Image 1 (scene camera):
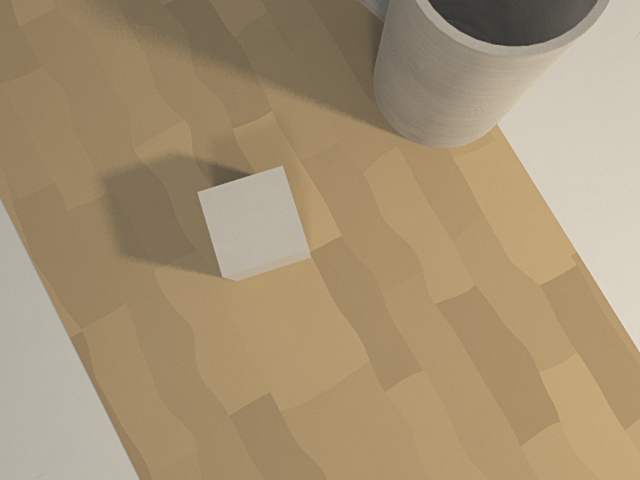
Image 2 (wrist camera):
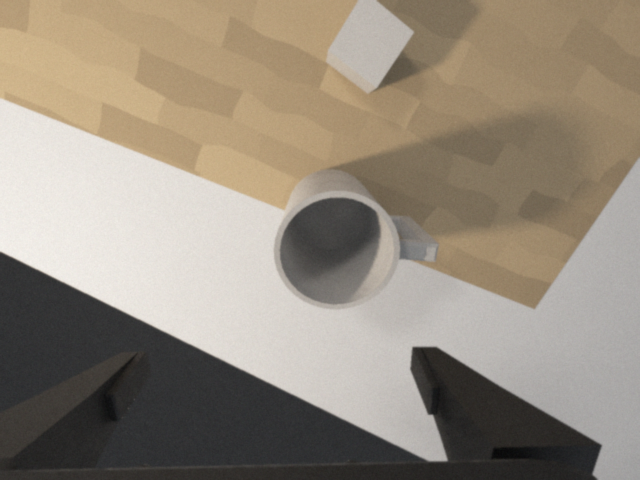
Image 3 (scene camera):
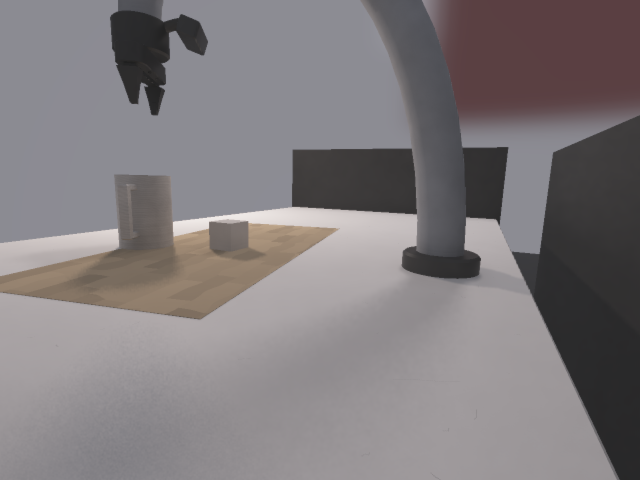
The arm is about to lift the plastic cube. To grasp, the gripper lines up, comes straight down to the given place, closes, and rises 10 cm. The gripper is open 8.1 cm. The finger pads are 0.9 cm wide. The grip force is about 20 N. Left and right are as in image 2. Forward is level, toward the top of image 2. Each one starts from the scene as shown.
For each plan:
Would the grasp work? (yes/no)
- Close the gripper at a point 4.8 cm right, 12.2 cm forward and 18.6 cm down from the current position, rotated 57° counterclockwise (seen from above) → yes
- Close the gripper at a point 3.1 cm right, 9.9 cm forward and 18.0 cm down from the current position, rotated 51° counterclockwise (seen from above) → no
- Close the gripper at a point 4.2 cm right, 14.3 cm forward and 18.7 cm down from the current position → no
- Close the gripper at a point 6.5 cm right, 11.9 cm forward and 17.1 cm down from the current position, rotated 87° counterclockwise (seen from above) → no
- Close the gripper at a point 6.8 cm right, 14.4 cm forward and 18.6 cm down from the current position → no
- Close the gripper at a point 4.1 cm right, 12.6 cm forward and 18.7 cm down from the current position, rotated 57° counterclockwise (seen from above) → yes
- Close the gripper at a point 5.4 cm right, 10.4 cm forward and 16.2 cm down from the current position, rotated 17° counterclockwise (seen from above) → no
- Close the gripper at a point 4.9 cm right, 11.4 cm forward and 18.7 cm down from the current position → yes
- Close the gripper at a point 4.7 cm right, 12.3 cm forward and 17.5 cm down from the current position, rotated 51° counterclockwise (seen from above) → yes
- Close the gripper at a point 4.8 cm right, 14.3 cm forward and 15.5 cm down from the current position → no
